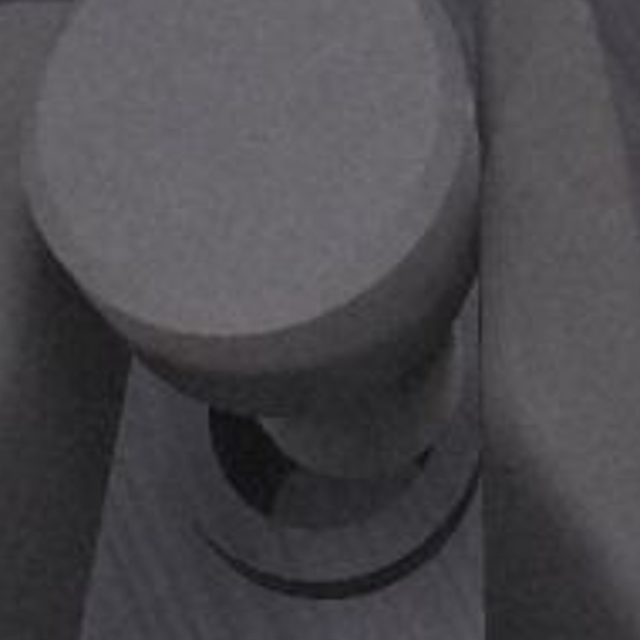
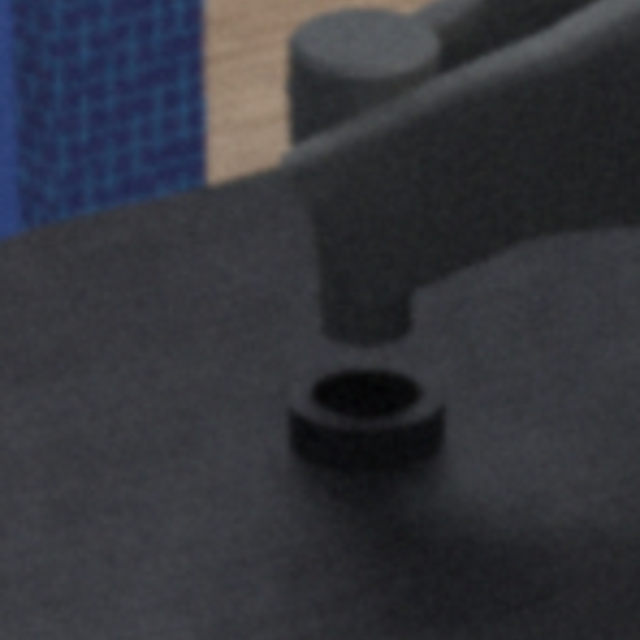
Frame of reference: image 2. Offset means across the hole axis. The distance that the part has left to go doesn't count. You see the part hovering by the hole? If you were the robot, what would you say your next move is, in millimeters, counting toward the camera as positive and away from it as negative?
+2 mm
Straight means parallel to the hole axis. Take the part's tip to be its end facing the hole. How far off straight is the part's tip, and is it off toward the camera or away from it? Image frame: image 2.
4°, away from the camera
